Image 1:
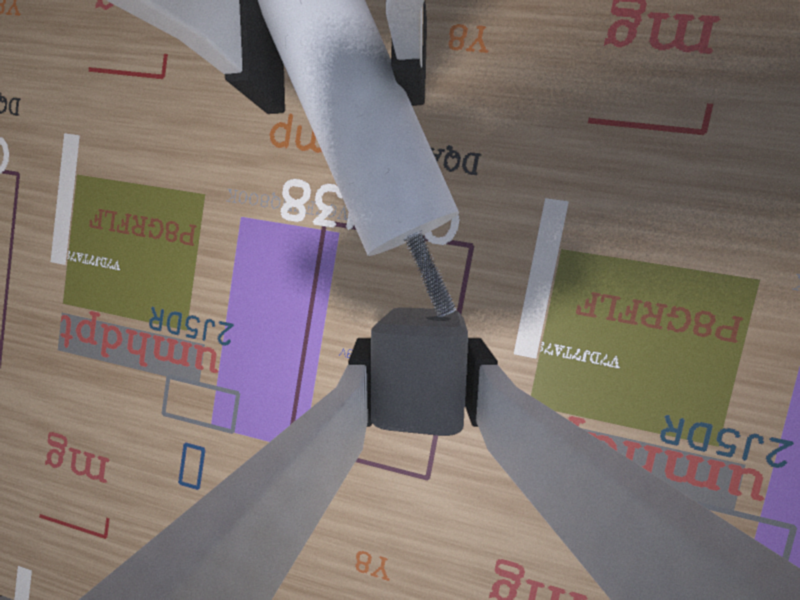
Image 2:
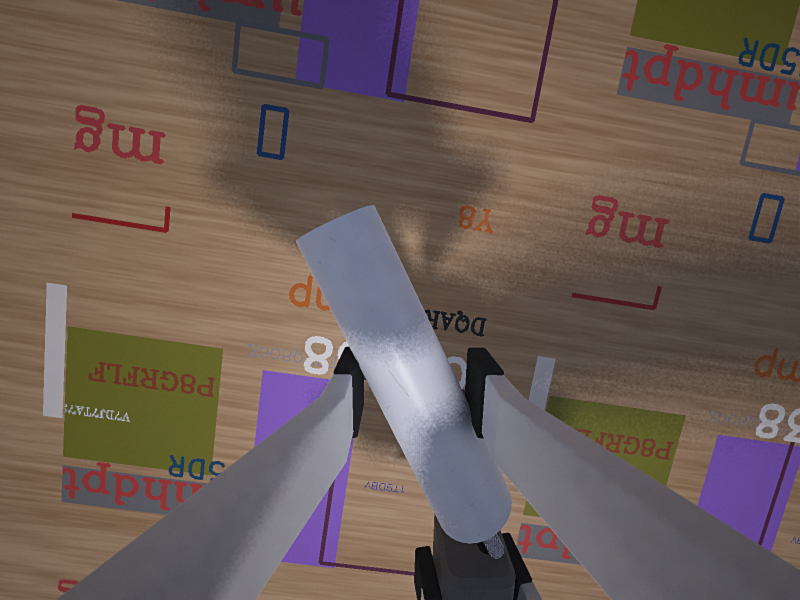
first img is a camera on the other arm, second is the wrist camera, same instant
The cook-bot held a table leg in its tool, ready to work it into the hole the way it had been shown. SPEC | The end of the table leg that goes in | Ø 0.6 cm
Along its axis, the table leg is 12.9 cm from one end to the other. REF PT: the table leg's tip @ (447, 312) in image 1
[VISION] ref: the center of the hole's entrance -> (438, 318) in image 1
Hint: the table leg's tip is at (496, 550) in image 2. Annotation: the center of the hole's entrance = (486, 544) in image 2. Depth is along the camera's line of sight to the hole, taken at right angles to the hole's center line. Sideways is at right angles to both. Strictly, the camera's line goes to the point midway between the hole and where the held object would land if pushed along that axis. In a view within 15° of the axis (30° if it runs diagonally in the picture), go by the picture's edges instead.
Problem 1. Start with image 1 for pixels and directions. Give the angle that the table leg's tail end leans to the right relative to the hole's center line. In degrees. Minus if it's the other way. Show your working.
Tip at (447, 312)
50 mm back along its center line: (372, 143)
If it were straight, that would be at (454, 122)
The difference has a component of 80.7 px to the left
At about 3.78 px/mm, that's 80.7 / 3.78 = 21.3 mm
Its tail end leans asin(21.3 / 50) = 25° that way, so its tip points to the right
Answer: -25
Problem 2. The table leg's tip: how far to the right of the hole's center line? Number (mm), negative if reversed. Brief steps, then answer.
Tip at (447, 312), hole at (438, 318)
Gap along the axis ≈ 2.4 mm
Pushed straight in, it lands at (446, 321)
Its miss has a component of 8.0 px to the right
Scale that way ≈ 3.51 px/mm
Offset = 8.0 / 3.51 = 2.3 mm
Answer: 2.3
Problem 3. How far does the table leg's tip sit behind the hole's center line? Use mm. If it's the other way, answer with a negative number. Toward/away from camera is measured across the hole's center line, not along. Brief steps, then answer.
Image 1: tip at (447, 312), hole at (438, 318)
Image 2: tip at (496, 550), hole at (486, 544)
Let g be the gap along the axis, d the offset away from image 1's camera, and s the offset to the right in image 1
s ≈ 2.3 mm
In image 1 it looks 1.7 mm out along the axis: 0.98 g + 0.18 d = 1.7
In image 2 it looks -0.6 mm out along the axis: 0.66 g + 0.7 d + 0.26 s = -0.6
Solving: g = 2.5 mm, d = -4.0 mm
Answer: -4.0
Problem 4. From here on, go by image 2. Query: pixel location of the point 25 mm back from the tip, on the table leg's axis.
(471, 499)
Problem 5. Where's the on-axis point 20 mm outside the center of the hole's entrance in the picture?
(490, 500)
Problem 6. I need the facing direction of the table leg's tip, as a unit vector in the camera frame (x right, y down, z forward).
[0.42, 0.88, 0.21]
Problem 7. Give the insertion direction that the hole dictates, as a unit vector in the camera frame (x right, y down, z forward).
[-0.01, 0.98, 0.20]
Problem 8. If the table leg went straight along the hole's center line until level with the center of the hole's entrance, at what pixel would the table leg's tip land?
(496, 555)
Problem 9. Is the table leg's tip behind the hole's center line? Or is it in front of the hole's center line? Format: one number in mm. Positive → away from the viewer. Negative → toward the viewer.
-2.9
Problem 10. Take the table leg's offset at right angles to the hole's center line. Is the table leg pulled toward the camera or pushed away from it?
pulled
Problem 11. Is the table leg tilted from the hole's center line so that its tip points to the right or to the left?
right
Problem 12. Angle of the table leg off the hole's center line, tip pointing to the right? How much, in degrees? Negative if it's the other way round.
23
